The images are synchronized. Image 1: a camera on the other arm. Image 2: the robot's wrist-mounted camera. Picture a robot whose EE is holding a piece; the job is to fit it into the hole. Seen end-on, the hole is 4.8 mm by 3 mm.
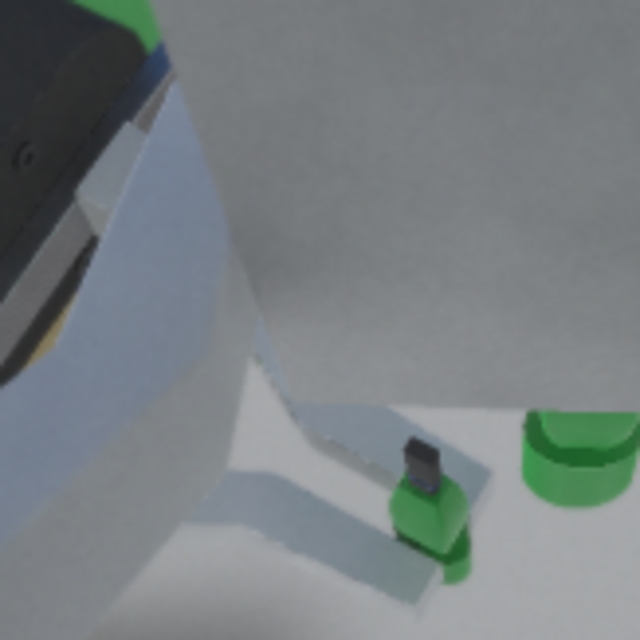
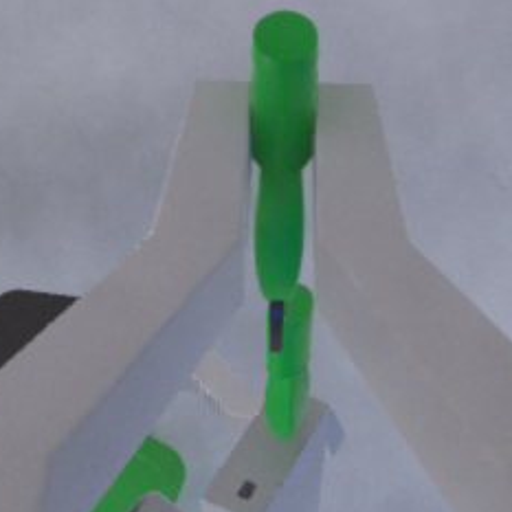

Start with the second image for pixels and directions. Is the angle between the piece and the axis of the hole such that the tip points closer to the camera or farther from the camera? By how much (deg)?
Farther, 1°
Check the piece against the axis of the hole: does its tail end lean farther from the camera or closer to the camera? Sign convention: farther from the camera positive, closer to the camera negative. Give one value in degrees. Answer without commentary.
-1
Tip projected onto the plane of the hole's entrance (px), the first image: (389, 248)
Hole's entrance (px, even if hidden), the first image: (381, 315)
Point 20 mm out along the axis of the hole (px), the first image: (396, 393)
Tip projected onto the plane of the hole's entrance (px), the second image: (273, 500)
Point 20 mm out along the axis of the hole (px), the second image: (245, 445)
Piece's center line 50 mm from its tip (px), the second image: (283, 109)
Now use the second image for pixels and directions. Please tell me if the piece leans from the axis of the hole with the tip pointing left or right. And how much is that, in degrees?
0°
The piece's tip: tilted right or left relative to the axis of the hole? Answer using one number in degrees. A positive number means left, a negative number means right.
0
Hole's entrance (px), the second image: (247, 489)
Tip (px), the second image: (275, 343)
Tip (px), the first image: (421, 450)
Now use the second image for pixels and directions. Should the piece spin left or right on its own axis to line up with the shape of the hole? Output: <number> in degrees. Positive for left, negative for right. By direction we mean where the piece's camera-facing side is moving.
27
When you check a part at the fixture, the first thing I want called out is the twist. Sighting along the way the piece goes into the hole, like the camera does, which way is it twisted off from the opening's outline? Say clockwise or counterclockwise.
counterclockwise
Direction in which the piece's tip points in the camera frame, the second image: [-0.03, 0.77, 0.63]
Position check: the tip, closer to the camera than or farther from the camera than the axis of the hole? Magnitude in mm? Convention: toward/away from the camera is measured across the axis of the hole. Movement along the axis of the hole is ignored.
Closer, 3 mm
